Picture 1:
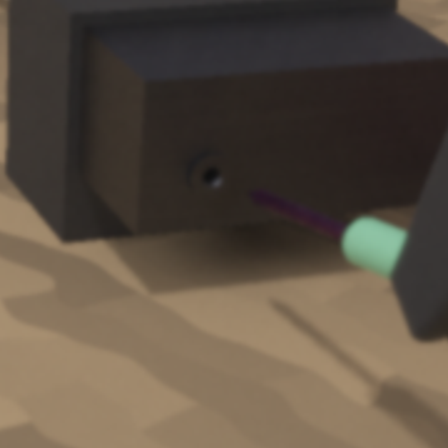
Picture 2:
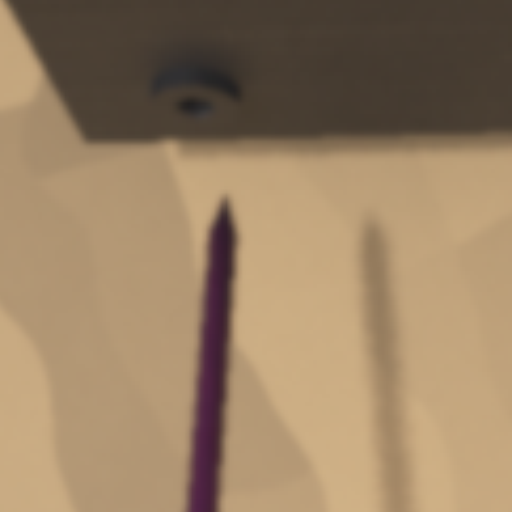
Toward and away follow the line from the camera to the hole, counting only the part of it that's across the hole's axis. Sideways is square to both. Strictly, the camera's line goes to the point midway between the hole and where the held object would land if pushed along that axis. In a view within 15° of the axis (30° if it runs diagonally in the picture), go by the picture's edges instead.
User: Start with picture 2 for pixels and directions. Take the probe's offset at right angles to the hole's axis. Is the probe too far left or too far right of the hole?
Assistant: right
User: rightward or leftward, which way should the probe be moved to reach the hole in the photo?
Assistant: leftward
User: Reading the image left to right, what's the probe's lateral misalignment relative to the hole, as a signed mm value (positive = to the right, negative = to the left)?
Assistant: +3.0 mm
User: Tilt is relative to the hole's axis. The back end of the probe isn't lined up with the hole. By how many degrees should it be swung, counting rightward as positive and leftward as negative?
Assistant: +1.7°
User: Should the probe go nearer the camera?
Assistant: No
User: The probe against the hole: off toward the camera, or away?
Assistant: toward the camera
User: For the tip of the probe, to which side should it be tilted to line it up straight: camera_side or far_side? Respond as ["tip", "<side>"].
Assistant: ["tip", "camera_side"]
